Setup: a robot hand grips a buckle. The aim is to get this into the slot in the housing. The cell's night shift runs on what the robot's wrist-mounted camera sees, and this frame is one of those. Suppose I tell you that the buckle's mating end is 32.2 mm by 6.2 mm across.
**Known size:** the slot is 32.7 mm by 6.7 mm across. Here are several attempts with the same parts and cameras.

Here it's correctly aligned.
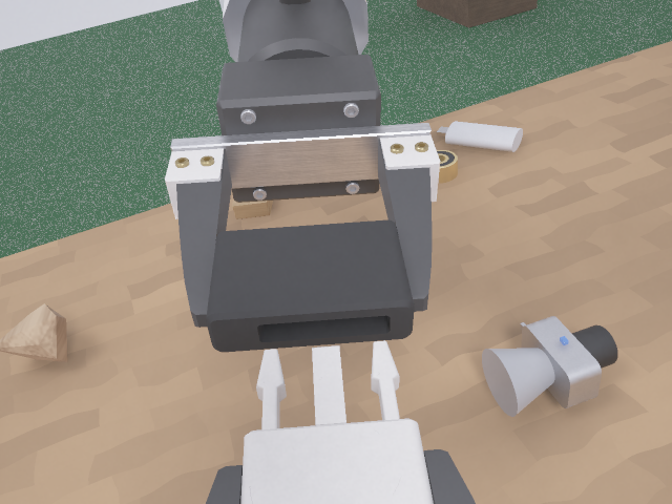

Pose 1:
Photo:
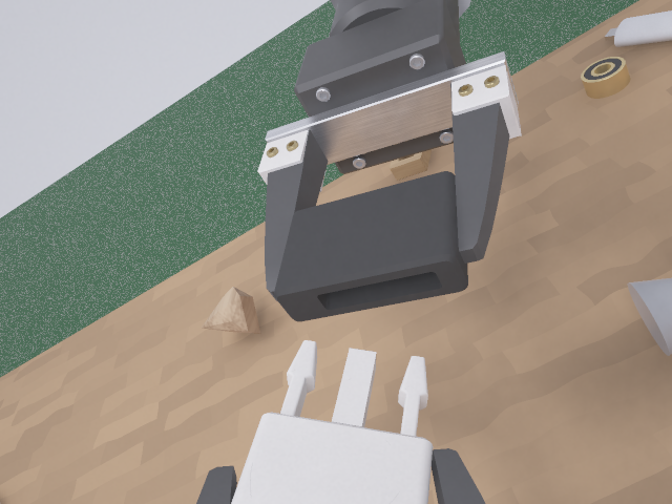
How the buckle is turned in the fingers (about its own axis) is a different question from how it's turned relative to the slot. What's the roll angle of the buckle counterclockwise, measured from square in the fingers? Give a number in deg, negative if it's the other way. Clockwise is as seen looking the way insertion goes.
-1
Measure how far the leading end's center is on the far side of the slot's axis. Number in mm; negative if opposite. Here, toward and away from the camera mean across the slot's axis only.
+1.8

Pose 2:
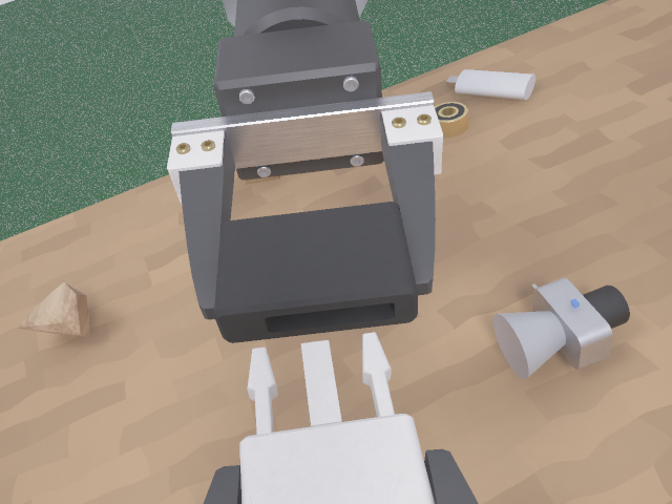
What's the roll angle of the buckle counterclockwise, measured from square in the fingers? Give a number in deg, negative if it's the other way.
0
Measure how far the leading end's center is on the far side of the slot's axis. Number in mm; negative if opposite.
-3.6

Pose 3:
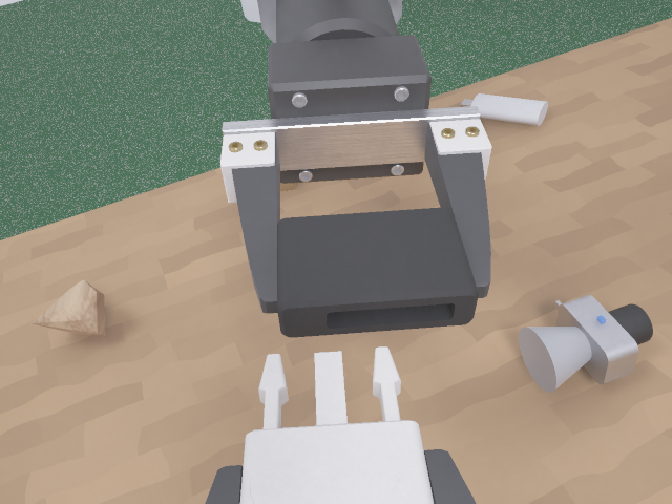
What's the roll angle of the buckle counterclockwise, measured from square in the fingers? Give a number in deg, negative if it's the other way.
0
